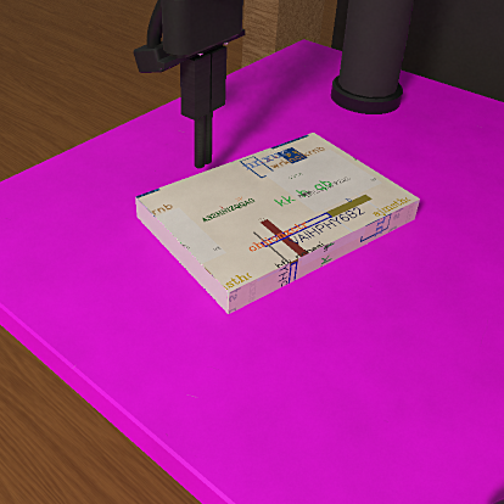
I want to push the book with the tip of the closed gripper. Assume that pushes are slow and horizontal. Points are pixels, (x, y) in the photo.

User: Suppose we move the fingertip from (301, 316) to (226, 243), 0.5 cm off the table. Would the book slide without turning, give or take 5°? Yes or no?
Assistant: No
